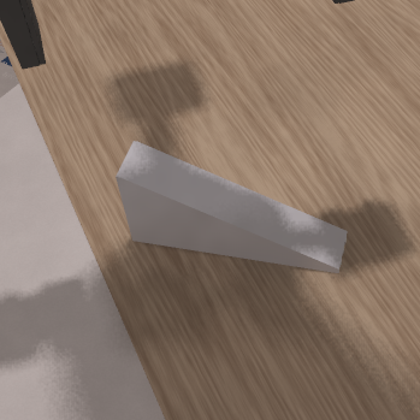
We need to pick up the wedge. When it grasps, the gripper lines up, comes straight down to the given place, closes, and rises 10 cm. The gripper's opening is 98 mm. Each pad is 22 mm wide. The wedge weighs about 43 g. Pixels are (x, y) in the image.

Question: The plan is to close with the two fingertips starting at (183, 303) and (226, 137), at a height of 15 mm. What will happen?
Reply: It's held firmly, and lifts cleanly.
